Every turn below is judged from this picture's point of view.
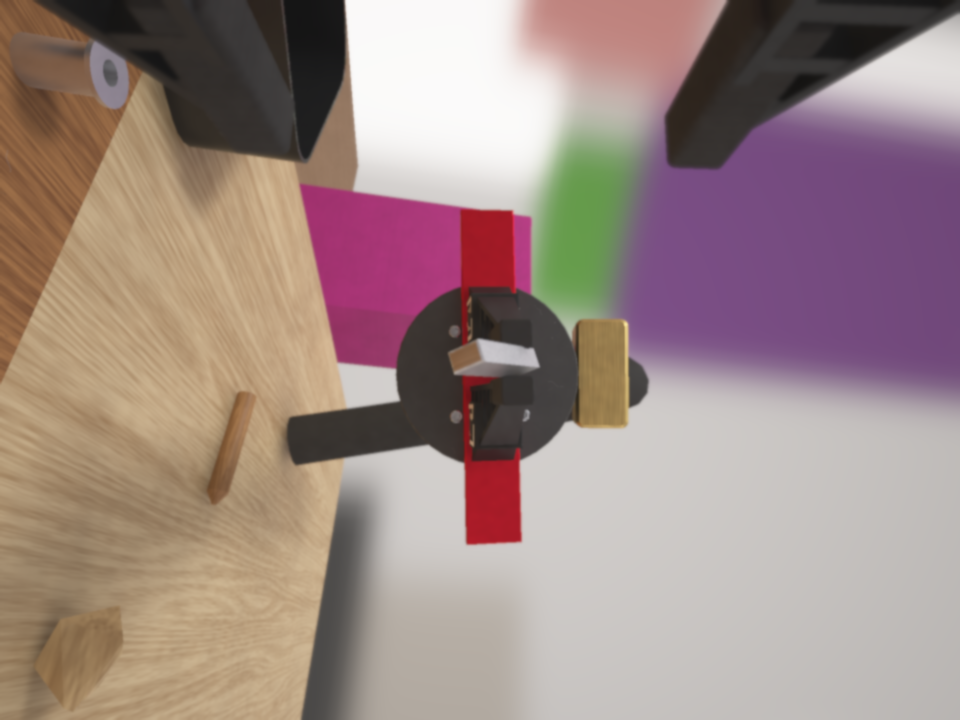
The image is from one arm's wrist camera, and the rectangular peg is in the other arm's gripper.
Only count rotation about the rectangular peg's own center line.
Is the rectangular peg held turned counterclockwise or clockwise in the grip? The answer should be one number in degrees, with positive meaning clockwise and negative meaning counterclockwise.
-18
